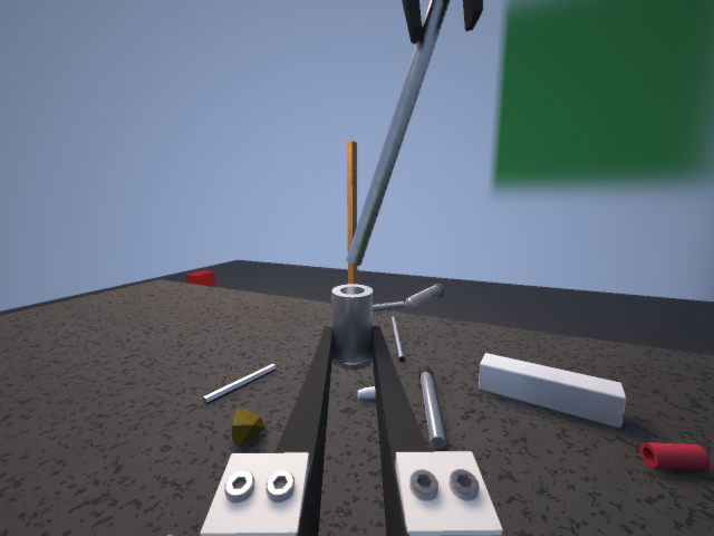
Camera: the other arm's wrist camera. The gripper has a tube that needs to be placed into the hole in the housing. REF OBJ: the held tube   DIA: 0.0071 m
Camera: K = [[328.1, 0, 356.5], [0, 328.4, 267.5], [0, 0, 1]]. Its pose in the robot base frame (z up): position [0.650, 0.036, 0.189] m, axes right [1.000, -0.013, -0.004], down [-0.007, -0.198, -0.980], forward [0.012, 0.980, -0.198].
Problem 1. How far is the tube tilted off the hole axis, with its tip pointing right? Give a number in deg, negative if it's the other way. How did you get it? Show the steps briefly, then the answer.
Tip at (353, 262)
50 mm back along its center line: (391, 149)
If it were straight, that would be at (353, 141)
The difference has a component of 37.9 px right
At about 2.46 px/mm, that's 37.9 / 2.46 = 15.4 mm
Its tail end leans asin(15.4 / 50) = 18° that way, so its tip points left
So: -18
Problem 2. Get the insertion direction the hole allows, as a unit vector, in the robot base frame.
[-0.01, 0.06, -1.00]
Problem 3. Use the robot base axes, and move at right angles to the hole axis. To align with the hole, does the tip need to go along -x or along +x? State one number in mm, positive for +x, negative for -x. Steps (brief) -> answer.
Move right ≈ -0.4 mm, along [1.00, 0.00, -0.01]
Move farther from the camera ≈ 1.4 mm, along [0.00, 1.00, 0.06]
x: -0.4 × 1.0 + 1.4 × 0.0 = -0.4 mm
So: -0.4
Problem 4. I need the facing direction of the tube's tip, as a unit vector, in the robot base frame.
[-0.31, 0.02, -0.95]
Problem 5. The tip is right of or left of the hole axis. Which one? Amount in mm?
Right, 0.4 mm
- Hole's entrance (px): (352, 290)
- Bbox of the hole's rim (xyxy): [340, 286, 364, 294]
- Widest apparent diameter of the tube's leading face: 16 px
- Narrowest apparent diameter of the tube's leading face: 3 px
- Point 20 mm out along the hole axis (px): (352, 247)
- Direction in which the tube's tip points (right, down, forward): [-0.31, 0.93, 0.20]
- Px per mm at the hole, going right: 2.2
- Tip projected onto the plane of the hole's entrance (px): (353, 291)
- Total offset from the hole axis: 1.5 mm
